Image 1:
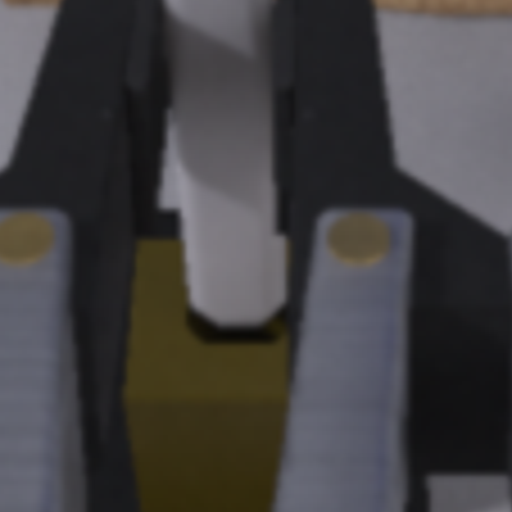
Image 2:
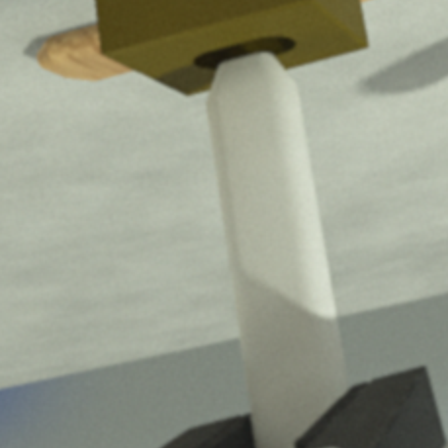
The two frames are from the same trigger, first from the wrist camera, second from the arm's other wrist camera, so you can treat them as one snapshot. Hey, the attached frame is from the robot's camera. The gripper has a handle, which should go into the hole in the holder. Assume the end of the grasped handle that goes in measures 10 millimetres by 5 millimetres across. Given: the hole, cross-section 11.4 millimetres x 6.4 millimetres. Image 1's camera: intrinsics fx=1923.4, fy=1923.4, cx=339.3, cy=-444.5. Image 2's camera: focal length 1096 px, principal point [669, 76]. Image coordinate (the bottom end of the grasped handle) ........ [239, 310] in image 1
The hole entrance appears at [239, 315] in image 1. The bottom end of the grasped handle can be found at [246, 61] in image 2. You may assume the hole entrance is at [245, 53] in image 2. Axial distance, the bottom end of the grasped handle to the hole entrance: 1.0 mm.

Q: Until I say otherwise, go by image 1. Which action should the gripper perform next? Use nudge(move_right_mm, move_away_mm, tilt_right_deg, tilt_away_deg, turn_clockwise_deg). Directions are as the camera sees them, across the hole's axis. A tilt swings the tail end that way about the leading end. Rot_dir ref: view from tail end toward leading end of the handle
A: nudge(0.0, 0.0, 0, 0, 0)
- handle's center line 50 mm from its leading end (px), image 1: [220, 26]
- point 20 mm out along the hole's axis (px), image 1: [233, 214]
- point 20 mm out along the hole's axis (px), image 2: [272, 225]
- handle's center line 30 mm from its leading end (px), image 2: [288, 326]
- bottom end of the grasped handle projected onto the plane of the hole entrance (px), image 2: [245, 53]
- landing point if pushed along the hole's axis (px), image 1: [239, 315]
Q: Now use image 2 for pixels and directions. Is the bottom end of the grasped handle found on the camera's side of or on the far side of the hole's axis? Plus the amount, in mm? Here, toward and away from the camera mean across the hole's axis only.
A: 0.0 mm
